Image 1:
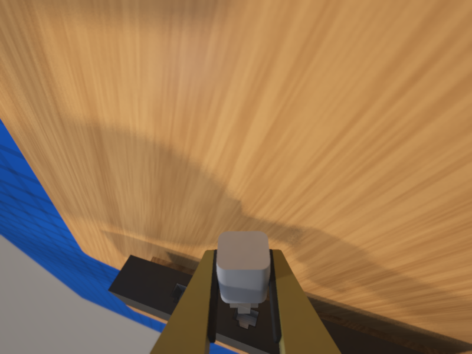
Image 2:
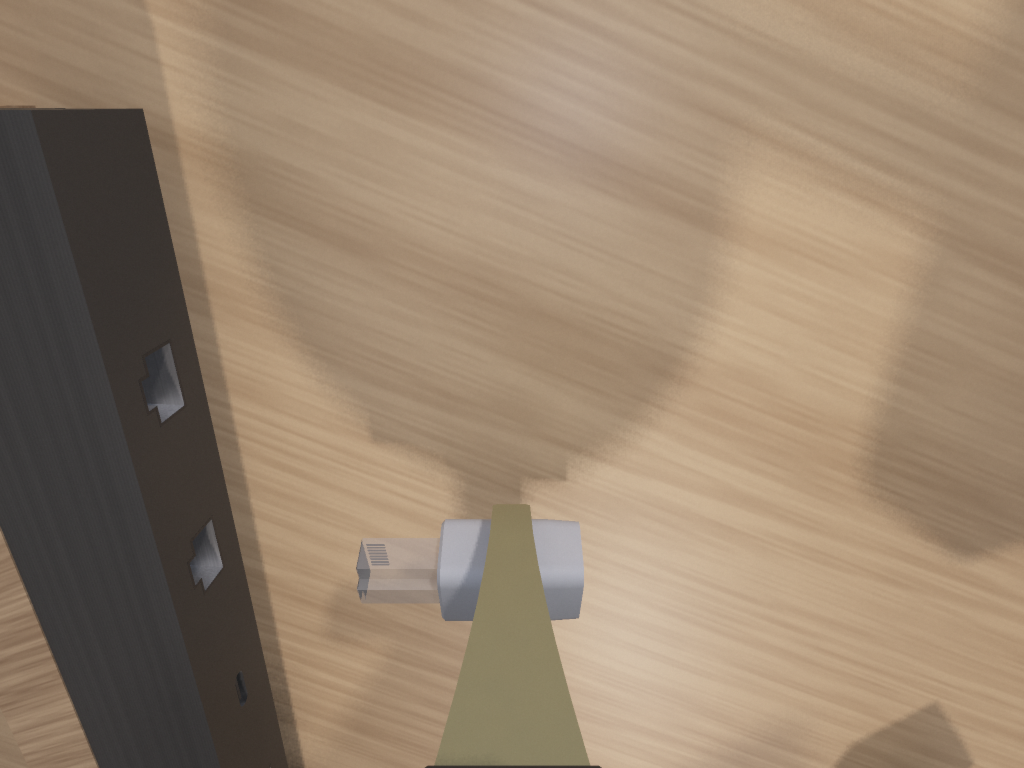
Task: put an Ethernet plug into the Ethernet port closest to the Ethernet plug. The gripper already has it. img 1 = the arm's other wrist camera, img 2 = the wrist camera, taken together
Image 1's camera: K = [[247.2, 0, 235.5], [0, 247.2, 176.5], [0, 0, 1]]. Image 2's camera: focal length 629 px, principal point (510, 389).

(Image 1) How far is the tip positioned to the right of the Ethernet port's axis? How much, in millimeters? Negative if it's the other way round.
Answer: -0.1

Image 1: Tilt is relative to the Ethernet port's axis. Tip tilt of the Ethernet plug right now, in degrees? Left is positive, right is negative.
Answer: +2°

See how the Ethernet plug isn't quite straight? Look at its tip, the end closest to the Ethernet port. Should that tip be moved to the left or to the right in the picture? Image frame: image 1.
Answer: Right

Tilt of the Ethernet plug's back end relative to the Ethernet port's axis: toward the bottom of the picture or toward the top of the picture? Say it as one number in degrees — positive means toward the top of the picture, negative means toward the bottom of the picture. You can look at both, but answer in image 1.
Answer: 5

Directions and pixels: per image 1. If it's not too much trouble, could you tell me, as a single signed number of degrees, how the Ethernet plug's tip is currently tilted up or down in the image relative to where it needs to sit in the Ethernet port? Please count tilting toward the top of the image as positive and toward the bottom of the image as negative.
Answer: -5°

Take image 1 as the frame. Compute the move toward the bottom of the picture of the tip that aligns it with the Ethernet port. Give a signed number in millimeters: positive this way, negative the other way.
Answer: -1.2

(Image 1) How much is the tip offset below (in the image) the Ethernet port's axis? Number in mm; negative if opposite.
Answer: 1.2

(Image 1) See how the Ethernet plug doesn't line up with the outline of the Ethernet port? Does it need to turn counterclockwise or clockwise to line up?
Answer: clockwise

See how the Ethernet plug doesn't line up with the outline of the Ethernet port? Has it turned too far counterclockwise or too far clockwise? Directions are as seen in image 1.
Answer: counterclockwise
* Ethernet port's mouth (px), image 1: (245, 315)
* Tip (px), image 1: (243, 299)
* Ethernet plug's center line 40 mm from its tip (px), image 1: (243, 250)
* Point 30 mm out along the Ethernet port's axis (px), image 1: (244, 297)
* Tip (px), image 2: (363, 570)
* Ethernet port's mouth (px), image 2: (208, 554)
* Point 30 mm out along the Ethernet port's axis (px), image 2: (357, 564)
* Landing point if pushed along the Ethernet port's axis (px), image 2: (205, 560)
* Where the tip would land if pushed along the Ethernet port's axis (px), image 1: (245, 317)

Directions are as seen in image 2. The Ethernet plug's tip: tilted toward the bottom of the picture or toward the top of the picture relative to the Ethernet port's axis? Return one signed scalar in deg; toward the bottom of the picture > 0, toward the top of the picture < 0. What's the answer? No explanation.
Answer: 3
